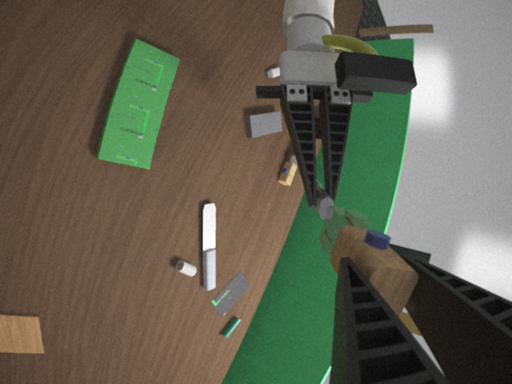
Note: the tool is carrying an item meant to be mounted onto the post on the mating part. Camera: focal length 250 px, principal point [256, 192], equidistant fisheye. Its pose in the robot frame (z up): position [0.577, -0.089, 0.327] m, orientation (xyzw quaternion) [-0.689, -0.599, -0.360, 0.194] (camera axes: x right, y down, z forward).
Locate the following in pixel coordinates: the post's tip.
[326, 208]
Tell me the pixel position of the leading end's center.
[335, 225]
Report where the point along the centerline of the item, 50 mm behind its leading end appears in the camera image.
[363, 261]
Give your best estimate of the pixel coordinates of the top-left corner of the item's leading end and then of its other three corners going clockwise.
[328, 205], [353, 210], [342, 244], [317, 239]
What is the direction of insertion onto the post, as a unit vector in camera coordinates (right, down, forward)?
[0.08, -0.23, 0.97]
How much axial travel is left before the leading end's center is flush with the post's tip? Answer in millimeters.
30 mm
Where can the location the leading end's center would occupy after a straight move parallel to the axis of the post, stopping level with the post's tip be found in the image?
[326, 210]
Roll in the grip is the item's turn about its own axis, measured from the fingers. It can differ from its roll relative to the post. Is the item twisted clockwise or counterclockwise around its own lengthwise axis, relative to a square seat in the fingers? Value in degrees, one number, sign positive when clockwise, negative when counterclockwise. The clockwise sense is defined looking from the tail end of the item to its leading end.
+12
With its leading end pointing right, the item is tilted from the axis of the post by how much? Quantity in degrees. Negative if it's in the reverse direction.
-1
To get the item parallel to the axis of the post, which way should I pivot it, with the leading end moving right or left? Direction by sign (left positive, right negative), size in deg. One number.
-1
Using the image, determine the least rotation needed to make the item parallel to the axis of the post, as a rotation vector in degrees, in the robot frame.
[2, 1, 2]
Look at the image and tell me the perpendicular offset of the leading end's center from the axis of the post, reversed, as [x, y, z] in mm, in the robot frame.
[-1.6, 0.0, -0.1]
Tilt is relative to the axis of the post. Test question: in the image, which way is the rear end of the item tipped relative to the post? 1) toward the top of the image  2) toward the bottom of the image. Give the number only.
1
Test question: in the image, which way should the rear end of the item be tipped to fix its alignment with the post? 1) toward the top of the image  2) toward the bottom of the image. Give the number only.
2
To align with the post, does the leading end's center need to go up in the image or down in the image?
up
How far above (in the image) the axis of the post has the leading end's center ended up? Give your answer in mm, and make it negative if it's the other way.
-2
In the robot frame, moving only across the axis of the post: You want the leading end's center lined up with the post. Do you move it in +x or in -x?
-x
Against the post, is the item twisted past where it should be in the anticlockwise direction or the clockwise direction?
clockwise
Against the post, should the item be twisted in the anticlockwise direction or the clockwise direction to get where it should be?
anticlockwise
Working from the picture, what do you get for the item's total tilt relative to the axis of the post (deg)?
3 degrees
